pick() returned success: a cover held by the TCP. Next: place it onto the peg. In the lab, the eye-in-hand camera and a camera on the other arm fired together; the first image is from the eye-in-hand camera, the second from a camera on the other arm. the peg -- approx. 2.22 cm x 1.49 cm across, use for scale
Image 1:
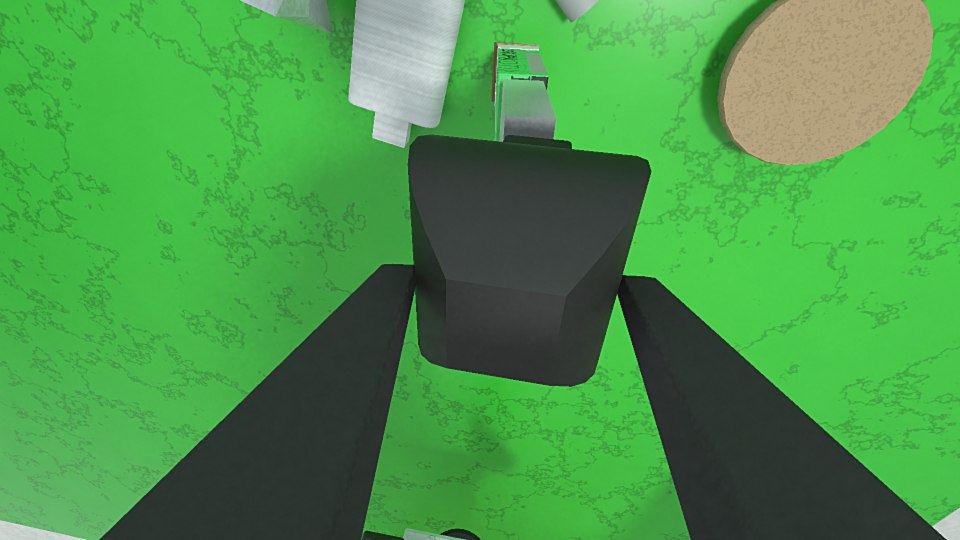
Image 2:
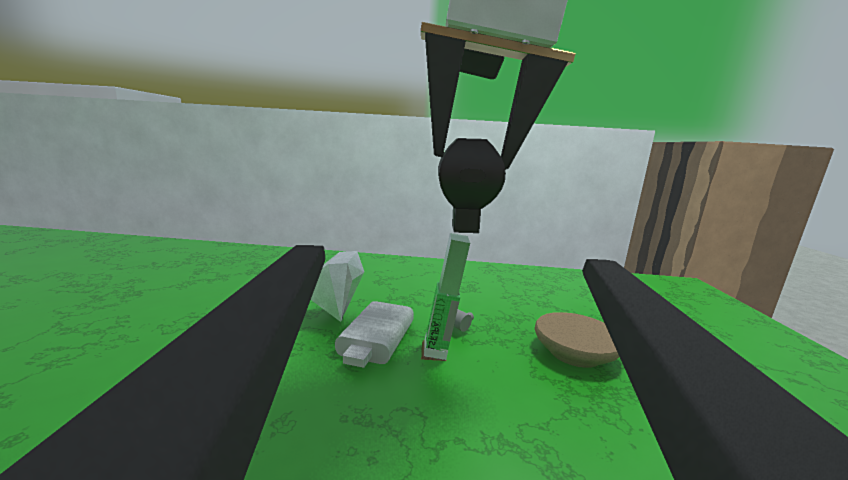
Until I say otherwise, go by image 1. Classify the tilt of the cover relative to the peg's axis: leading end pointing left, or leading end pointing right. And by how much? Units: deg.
Right, 8 degrees

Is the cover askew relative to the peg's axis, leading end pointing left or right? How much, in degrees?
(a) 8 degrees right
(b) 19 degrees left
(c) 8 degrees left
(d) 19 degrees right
a

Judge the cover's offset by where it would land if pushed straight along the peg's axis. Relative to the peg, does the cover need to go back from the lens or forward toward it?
Forward toward the lens, 5 mm.

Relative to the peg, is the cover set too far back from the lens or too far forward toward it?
Too far back from the lens, 5 mm.

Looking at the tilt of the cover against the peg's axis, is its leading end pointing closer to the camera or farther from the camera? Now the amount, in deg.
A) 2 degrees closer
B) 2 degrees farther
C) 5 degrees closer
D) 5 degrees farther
B

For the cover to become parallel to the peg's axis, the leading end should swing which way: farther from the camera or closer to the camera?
Closer
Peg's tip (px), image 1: (526, 153)
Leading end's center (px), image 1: (533, 181)
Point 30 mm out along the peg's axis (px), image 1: (533, 199)
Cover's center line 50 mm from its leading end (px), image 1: (512, 280)
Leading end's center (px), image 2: (465, 229)
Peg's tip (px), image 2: (459, 237)
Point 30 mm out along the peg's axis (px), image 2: (468, 200)
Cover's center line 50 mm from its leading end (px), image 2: (469, 162)
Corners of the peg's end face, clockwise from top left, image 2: (449, 232), (467, 236), (470, 243), (451, 239)
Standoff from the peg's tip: 9 mm
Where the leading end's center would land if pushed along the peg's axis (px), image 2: (462, 239)
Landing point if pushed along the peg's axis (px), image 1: (531, 169)
